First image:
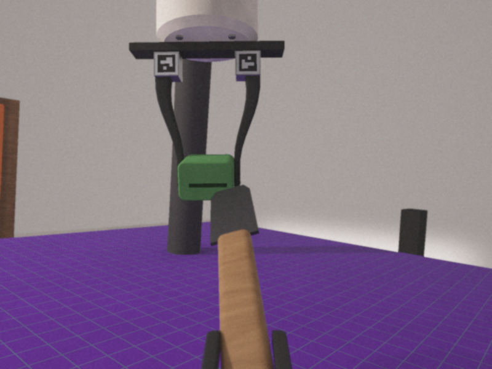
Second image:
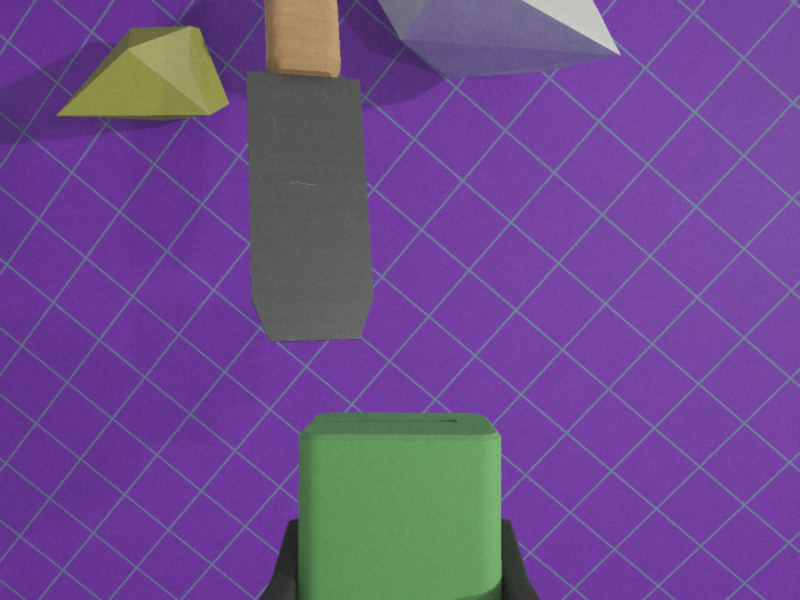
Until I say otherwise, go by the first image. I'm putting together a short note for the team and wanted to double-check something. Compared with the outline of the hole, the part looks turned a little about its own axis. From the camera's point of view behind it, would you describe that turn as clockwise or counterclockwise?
Counterclockwise
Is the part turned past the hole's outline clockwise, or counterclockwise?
counterclockwise
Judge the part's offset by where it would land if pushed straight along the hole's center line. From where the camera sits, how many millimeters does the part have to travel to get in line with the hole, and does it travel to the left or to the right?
14.2 mm, to the left
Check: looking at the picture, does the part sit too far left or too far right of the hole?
Too far right
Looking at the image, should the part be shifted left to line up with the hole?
Yes
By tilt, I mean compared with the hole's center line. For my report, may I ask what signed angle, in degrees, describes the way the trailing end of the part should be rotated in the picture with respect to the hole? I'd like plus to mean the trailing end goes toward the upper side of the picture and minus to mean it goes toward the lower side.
+11°
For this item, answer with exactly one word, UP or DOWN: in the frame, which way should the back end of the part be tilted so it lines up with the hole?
UP
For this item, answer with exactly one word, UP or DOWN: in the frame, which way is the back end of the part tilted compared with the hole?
DOWN
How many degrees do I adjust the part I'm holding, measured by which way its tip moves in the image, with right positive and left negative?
4°
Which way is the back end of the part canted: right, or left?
It's canted right.
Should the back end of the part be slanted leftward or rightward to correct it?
It should be slanted leftward.
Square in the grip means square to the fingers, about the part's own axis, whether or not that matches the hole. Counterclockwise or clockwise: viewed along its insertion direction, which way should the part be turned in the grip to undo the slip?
It should be turned clockwise in the grip.
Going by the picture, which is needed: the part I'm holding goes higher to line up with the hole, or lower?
lower
